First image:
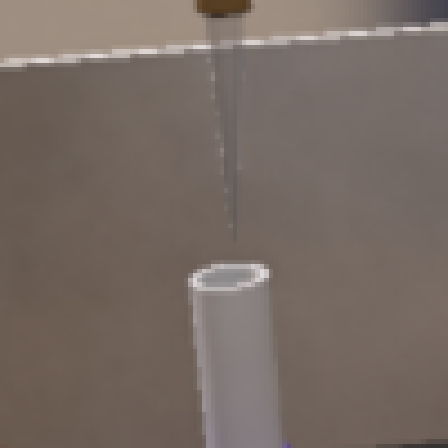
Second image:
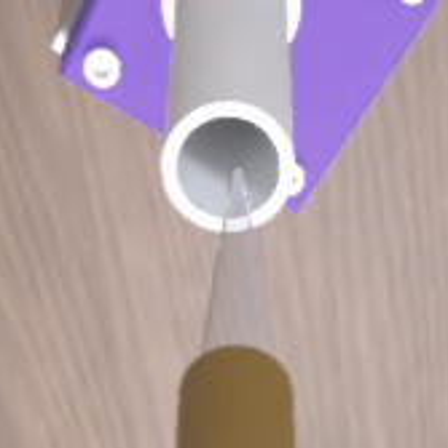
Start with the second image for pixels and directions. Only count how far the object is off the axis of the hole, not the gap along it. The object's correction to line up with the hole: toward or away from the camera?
Away
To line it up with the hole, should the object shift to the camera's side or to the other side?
the other side
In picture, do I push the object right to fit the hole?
No
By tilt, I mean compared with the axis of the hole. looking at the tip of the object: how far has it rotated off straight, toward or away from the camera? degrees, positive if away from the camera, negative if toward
+3°
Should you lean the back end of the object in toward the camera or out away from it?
away
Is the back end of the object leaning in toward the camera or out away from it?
toward
